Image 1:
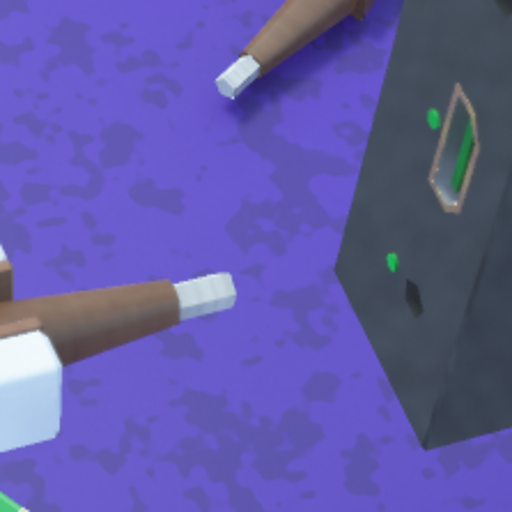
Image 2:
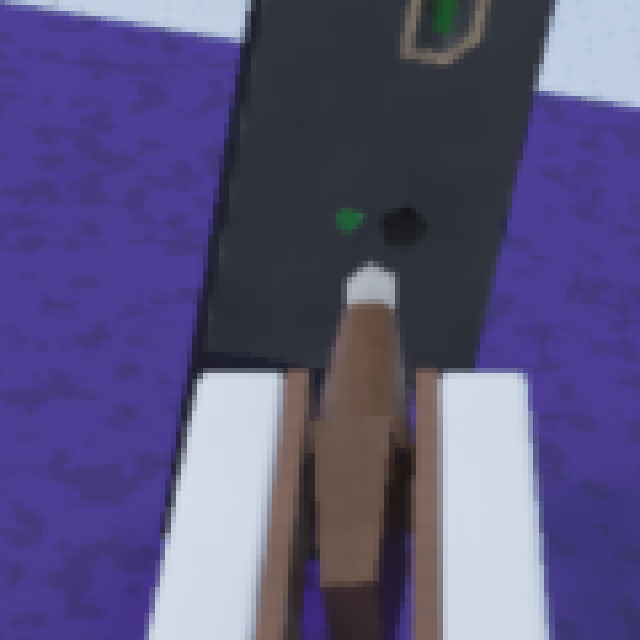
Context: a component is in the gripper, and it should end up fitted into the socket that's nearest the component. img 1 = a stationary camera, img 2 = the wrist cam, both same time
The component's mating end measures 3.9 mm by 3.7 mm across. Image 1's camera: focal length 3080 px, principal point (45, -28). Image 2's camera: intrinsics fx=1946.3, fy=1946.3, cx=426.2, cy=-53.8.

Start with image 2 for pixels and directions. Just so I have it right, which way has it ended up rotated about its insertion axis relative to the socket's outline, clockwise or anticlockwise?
Anticlockwise

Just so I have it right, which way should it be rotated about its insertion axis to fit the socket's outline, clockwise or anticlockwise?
Clockwise

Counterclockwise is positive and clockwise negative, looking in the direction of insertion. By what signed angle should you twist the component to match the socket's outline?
-16.1°

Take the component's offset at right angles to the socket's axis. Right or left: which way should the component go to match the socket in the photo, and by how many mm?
Right, 2.4 mm

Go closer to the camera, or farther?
Farther.

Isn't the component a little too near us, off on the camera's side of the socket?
Yes

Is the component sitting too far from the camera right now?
No
